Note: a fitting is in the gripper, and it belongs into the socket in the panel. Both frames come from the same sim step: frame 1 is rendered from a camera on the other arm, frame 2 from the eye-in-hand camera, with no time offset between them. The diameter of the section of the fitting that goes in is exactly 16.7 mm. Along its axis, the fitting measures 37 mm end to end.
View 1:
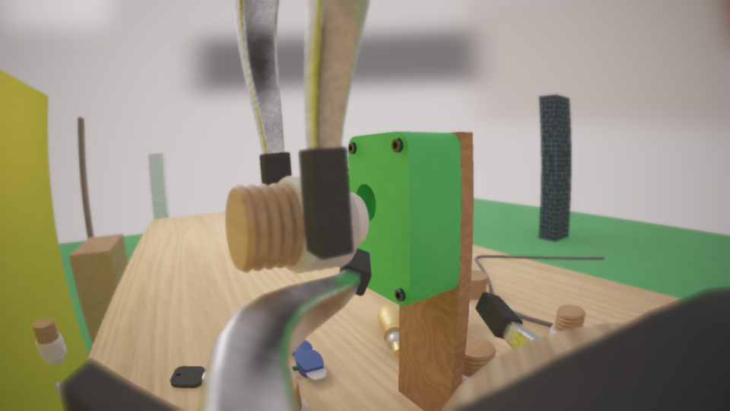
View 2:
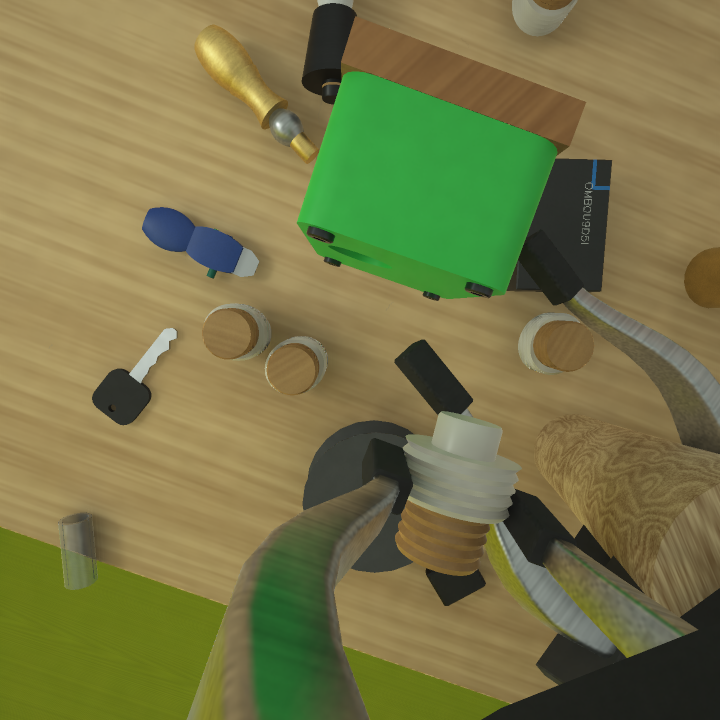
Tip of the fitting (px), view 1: (353, 219)
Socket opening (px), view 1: (365, 202)
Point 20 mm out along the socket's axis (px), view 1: (325, 207)
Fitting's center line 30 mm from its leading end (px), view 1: (260, 227)
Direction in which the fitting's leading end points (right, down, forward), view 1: [0.81, -0.04, 0.59]
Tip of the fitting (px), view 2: (470, 419)
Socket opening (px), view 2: (360, 257)
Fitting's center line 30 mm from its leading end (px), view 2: (442, 529)
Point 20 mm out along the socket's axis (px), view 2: (335, 331)
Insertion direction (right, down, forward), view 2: [0.32, -0.94, -0.11]
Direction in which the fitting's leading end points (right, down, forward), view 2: [0.24, -0.97, -0.04]
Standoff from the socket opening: 30.1 mm
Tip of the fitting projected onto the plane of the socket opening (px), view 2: (512, 309)
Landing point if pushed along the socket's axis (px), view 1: (426, 208)

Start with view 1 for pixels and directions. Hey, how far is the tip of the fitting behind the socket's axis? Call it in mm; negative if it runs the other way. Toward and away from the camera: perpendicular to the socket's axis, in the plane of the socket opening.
-40.4

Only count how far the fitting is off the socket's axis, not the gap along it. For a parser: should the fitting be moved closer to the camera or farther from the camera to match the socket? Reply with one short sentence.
It should be moved farther from the camera.

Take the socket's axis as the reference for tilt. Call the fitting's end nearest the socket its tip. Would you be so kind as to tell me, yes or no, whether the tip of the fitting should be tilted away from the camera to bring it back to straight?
No

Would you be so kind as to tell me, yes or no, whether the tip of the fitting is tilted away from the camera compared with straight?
Yes

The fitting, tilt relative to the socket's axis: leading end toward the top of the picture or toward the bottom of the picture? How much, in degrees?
Down, 3°

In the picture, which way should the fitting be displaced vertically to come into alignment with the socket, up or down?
Up

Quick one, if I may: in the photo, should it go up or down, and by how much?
Up, 5.5 mm
